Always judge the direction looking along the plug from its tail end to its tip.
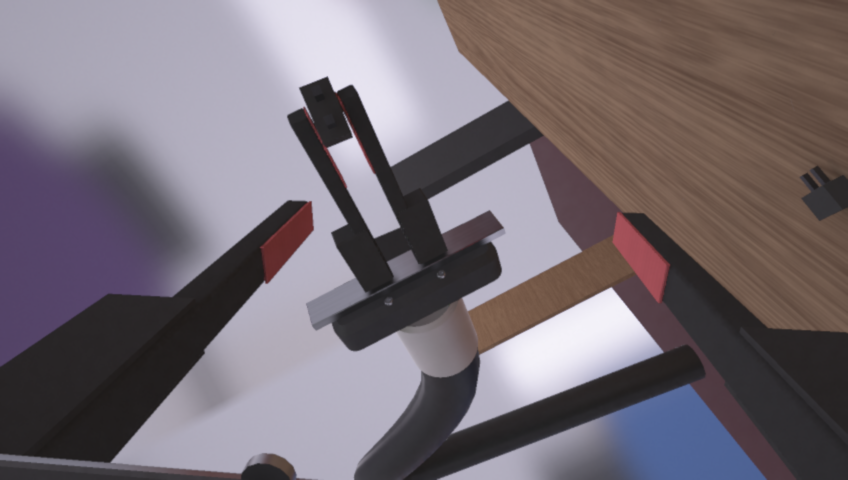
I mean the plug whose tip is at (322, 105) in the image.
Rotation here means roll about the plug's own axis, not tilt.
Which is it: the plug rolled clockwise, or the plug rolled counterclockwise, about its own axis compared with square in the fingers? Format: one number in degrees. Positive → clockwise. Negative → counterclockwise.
-4
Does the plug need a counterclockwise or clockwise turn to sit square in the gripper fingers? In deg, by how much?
Clockwise, 4°
